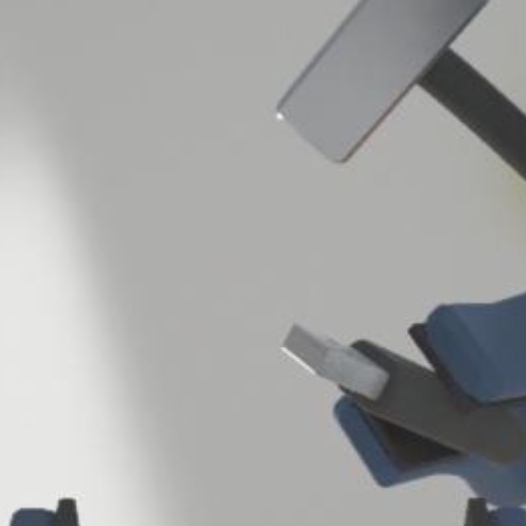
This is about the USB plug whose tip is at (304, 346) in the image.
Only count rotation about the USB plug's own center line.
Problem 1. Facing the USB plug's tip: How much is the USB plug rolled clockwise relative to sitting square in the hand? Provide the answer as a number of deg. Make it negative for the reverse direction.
-29

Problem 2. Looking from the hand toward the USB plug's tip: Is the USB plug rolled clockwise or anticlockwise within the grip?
clockwise

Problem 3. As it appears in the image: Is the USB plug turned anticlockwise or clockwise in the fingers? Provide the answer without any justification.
anticlockwise

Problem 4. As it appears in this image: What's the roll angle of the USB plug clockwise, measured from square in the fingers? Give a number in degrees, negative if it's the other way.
-29
